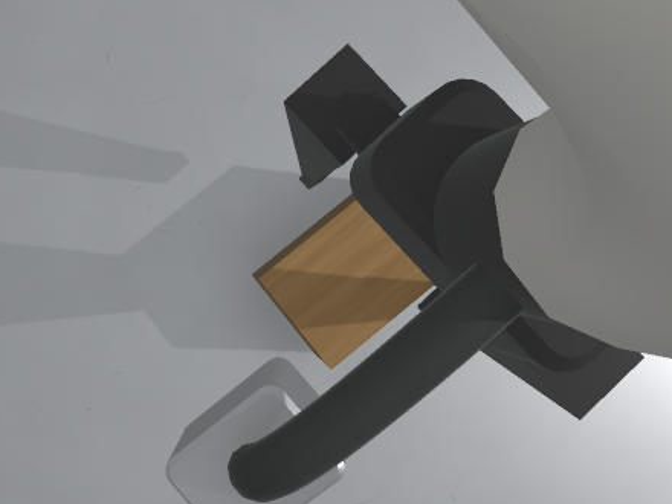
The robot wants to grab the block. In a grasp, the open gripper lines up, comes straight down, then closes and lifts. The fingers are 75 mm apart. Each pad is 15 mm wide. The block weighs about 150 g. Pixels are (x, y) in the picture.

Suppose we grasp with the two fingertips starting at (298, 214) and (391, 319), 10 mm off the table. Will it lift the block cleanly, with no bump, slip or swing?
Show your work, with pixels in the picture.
Way in: clear.
The fingers overlap it by 47 mm from their tips.
Width at the pads: 54 mm
Once gripped, the pads press on it head-on.
Weight: about 150 g
Center of mass: (350, 267), 1 mm horizontally from the middle of where it's gripped
The pads can hold that.
Answer: Yes
